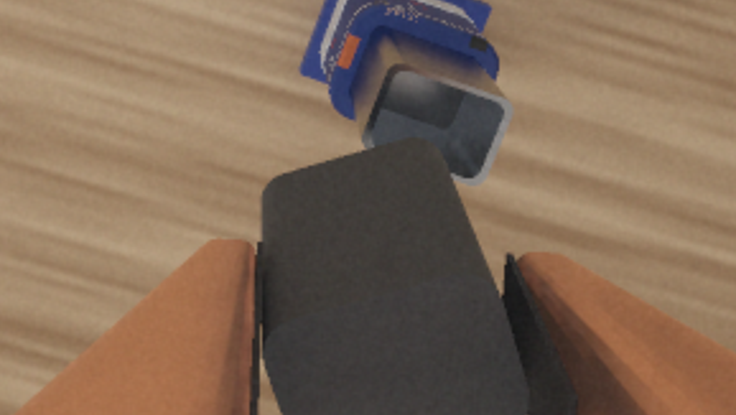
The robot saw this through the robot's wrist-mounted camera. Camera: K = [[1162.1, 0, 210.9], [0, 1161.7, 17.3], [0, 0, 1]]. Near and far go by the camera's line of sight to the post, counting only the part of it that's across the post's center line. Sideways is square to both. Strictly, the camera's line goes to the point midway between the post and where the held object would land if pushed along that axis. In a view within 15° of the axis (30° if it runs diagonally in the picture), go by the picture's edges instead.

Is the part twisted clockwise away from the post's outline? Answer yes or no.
No
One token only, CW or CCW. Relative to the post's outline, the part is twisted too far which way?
CCW
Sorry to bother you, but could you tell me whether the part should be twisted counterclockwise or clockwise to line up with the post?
Clockwise
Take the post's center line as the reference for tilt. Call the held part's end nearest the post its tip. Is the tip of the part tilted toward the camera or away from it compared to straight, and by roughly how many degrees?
Toward the camera, 4°
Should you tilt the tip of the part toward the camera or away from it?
away
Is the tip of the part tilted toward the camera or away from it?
toward
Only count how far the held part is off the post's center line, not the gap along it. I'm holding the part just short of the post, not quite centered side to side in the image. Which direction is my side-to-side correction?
Rightward.
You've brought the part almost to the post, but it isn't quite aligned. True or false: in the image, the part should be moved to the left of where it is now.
False
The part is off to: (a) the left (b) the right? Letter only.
a
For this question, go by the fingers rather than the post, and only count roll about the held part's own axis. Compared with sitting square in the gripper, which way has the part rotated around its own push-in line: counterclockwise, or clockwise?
It has rotated counterclockwise, by 19 degrees.
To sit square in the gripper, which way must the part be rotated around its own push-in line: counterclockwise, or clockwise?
It must be rotated clockwise, by 19 degrees.
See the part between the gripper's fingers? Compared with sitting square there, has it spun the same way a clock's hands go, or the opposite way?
It has spun the opposite way to a clock's hands, by 19°.
